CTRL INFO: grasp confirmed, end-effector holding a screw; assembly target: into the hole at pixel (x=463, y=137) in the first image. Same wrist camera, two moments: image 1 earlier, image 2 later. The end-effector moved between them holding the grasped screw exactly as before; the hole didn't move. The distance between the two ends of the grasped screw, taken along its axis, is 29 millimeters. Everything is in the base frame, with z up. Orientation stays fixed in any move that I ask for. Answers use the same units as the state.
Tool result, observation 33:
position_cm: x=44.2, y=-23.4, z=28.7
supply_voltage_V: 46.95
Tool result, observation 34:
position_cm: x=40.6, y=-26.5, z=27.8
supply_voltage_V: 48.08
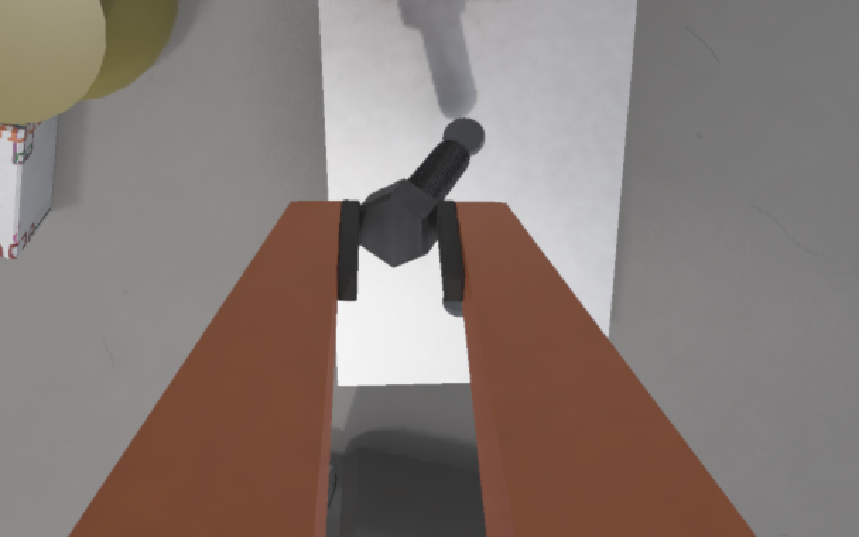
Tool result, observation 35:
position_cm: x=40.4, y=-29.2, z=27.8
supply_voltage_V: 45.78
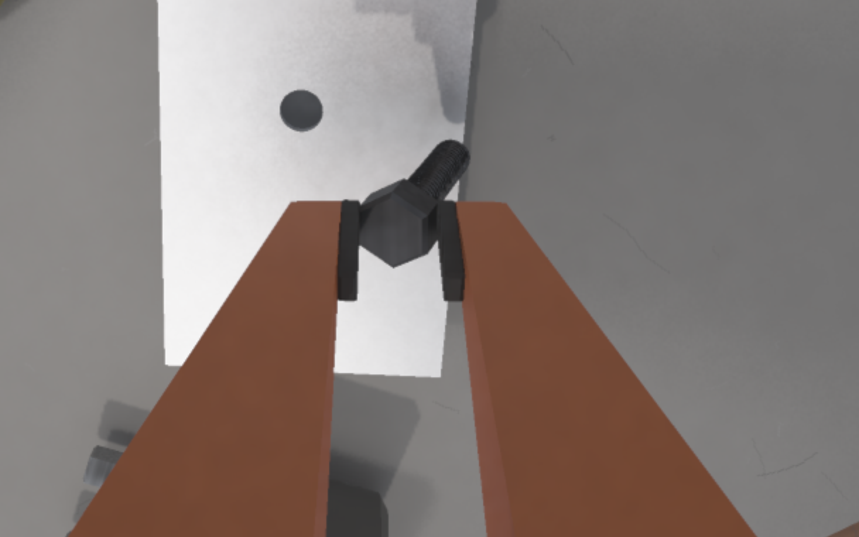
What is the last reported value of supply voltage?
45.78 V

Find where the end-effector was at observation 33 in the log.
x=44.2, y=-23.4, z=28.7
